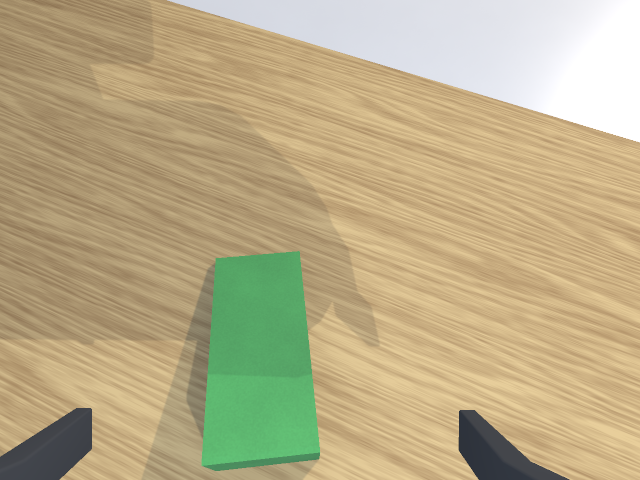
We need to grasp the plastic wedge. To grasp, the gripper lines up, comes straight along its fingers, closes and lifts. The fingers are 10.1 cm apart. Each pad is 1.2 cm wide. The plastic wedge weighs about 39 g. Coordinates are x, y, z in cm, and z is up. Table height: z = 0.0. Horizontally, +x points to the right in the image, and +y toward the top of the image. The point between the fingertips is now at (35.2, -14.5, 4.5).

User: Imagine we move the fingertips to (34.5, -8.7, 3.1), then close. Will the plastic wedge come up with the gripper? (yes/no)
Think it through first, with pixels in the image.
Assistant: Open fingertips: (126, 262) and (405, 264)
Their height above the table: 3.1 cm
Way in: clear.
Between the pads: nothing. They close 2.5 cm short of it.
Answer: no
